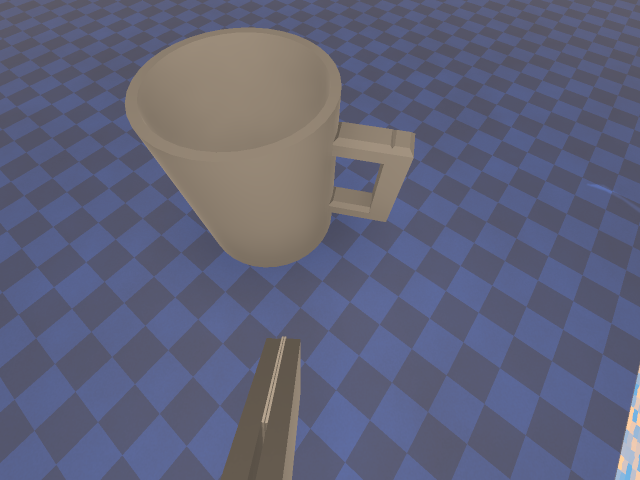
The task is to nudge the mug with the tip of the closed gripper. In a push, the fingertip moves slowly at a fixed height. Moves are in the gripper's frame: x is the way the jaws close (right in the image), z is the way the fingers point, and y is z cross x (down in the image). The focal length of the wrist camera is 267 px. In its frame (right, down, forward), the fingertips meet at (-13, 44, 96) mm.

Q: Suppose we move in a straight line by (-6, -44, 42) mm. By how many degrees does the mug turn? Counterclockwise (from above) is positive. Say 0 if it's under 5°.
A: 0

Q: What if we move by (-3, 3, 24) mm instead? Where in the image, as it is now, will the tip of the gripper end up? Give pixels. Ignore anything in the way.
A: (284, 330)
